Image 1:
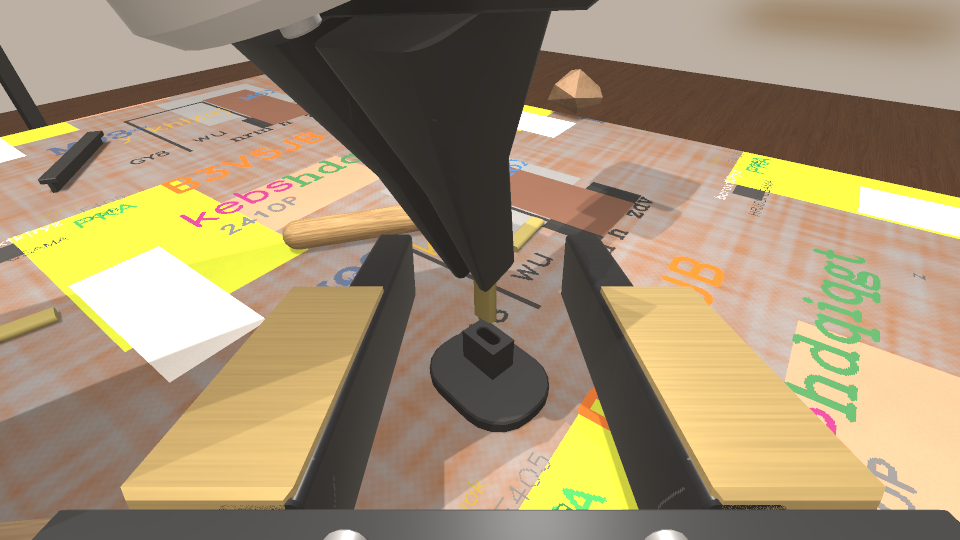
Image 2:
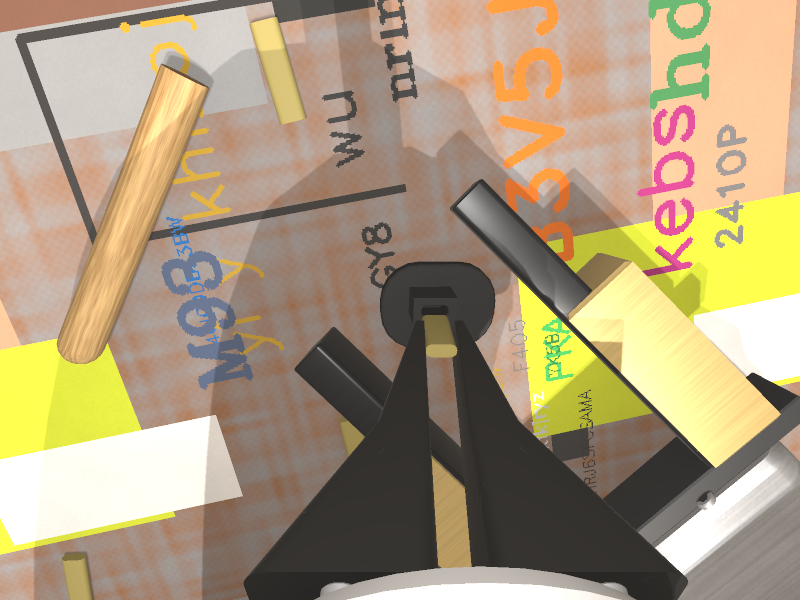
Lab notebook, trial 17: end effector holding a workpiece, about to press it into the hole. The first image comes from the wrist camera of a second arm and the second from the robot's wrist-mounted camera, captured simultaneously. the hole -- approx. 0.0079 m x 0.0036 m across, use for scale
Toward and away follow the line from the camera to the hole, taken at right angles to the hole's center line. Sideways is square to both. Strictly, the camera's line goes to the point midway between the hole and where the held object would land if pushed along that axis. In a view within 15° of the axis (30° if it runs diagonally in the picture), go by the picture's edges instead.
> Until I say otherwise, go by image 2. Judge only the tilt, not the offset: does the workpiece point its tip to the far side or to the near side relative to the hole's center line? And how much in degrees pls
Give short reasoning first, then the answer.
If it were straight, the workpiece would be seen about 23° from end-on
It's seen about 16° from end-on
Its tail end leans 23 - 16 = 7° to the near side, so its tip points to the far side
Answer: 7° to the far side
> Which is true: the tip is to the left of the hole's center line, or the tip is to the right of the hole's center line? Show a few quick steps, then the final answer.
Tip at (435, 320), hole at (435, 311)
Gap along the axis ≈ 6.8 mm
Pushed straight in, it lands at (431, 311)
Its miss has a component of 3.7 px left
Scale that way ≈ 3.4 px/mm
Offset = 3.7 / 3.4 = 1.1 mm
Answer: Left
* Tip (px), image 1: (485, 316)
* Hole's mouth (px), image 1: (488, 335)
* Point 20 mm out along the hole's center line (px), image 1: (489, 281)
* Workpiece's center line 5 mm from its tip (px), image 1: (485, 301)
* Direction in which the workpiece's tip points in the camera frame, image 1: [0.01, 0.87, 0.49]
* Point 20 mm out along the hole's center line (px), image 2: (448, 338)
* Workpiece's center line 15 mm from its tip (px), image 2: (438, 336)
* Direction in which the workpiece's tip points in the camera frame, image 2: [0.00, -0.23, 0.97]
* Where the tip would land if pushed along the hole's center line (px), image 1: (485, 333)
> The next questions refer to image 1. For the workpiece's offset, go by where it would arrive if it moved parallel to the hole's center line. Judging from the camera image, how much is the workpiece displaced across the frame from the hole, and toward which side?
0.9 mm toward the left
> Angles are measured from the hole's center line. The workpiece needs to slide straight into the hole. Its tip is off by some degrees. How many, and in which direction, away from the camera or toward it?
8 degrees, toward the camera.
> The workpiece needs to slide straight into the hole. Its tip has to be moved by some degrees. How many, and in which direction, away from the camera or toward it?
8 degrees, away from the camera.
